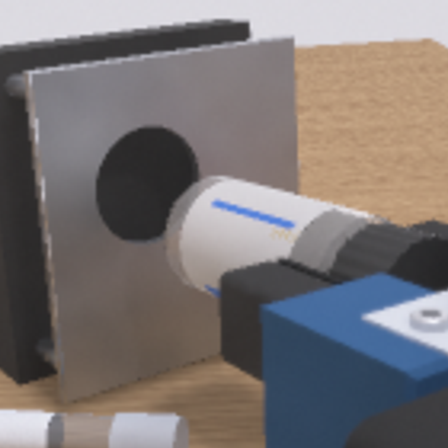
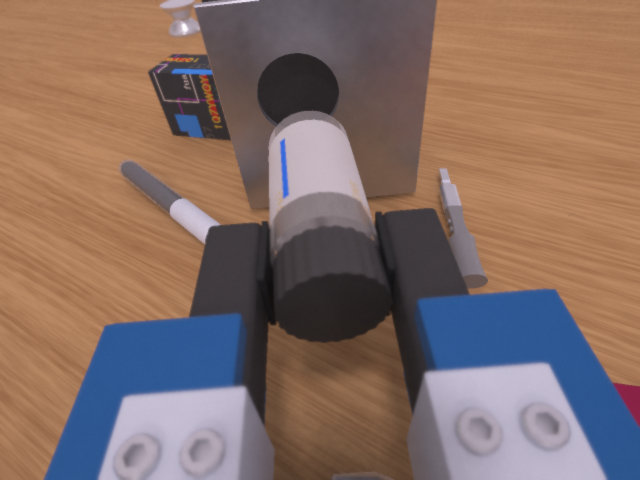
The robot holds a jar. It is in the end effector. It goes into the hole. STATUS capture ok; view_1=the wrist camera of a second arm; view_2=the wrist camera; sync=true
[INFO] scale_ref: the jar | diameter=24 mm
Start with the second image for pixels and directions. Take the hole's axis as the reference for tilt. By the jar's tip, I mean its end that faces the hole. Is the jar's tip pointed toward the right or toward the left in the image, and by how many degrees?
Toward the left, 3°
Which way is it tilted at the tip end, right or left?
left
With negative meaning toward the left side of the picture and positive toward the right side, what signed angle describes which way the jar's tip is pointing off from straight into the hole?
-3°
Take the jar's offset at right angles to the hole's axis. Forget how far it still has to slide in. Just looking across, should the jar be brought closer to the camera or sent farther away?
closer
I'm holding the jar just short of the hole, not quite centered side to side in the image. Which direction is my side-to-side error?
Rightward.
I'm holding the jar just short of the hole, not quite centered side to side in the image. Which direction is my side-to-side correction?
Leftward.
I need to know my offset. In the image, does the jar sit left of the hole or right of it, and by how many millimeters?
Right of it, 3 mm
